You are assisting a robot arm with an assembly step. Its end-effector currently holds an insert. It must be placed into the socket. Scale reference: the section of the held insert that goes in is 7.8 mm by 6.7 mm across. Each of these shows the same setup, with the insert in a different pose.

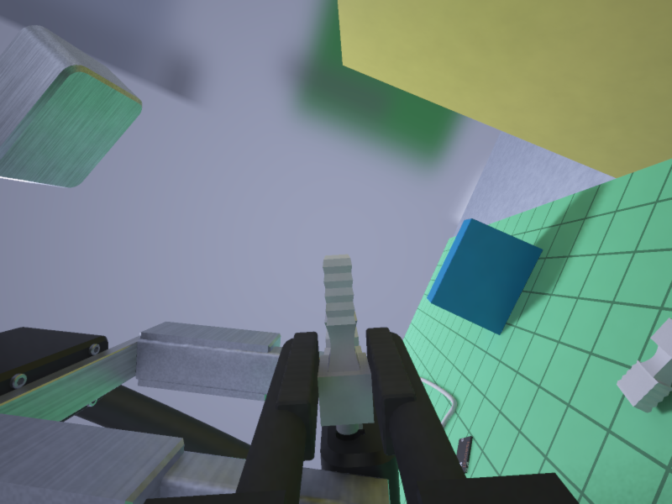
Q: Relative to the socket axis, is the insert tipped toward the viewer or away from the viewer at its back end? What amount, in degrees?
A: 0°
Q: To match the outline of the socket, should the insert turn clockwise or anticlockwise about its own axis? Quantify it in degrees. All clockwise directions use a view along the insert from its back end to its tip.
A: 0°
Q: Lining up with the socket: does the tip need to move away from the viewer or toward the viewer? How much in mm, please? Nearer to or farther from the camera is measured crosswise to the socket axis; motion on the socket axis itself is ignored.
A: 0.1 mm away
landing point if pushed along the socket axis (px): (348, 432)
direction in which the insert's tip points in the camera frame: [0.06, 1.00, 0.04]

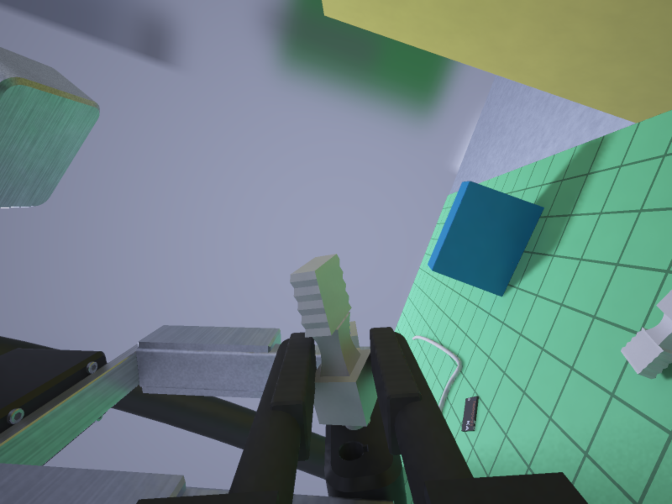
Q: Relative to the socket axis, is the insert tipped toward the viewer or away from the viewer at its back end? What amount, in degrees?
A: 1° toward
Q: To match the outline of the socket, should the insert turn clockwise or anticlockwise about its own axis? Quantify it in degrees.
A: 21° anticlockwise
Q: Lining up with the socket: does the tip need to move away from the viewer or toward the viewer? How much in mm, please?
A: 5.1 mm toward
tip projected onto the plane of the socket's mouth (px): (358, 436)
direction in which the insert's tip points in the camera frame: [0.23, 0.96, 0.17]

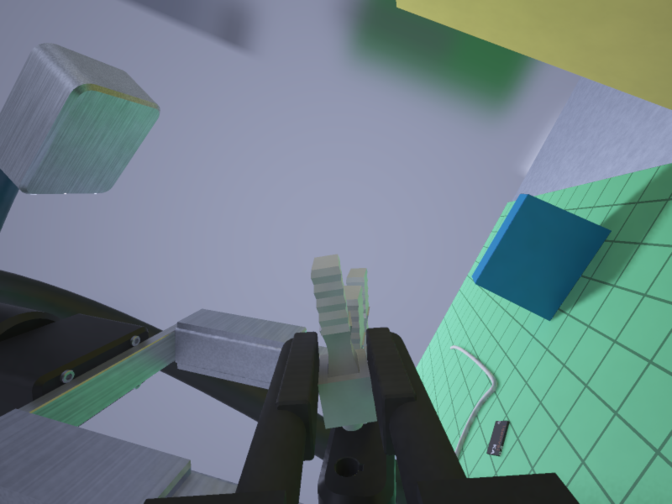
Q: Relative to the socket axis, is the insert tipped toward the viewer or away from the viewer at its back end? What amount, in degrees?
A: 0°
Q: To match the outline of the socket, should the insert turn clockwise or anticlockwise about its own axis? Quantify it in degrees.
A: 9° clockwise
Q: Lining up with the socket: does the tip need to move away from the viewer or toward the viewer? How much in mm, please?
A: 3.9 mm toward
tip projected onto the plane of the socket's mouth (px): (354, 455)
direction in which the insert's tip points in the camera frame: [0.16, 0.97, 0.17]

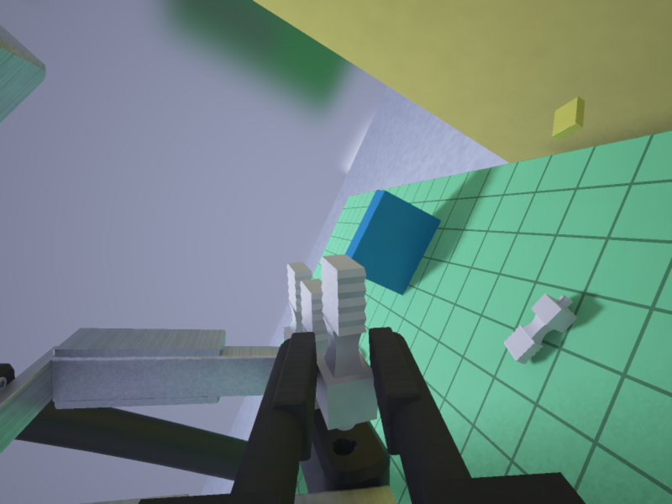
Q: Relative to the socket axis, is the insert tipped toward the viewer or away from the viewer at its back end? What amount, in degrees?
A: 0°
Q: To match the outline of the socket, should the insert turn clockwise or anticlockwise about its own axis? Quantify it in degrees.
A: 2° anticlockwise
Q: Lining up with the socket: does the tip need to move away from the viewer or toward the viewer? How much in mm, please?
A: 2.7 mm away
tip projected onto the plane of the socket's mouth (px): (345, 452)
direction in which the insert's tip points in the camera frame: [0.02, 0.98, 0.21]

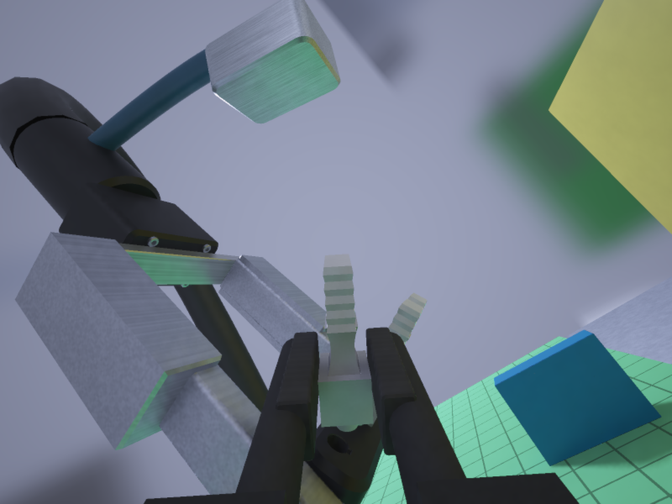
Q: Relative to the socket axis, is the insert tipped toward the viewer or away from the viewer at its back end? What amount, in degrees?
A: 13° toward
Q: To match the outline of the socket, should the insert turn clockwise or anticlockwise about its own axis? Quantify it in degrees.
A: 21° clockwise
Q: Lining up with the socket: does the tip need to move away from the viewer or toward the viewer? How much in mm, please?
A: 2.1 mm away
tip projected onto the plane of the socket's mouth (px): (335, 446)
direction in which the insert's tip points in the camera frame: [0.06, 0.98, 0.16]

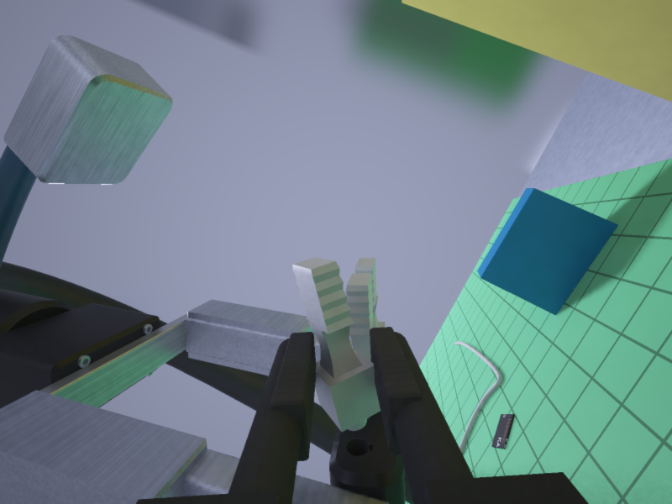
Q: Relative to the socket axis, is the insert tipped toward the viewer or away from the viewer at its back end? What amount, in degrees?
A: 1° away
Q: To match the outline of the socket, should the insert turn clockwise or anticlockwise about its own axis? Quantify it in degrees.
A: 34° clockwise
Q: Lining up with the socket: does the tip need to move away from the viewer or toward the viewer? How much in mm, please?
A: 0.0 mm
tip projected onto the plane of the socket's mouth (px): (357, 446)
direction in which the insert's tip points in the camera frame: [0.25, 0.96, 0.15]
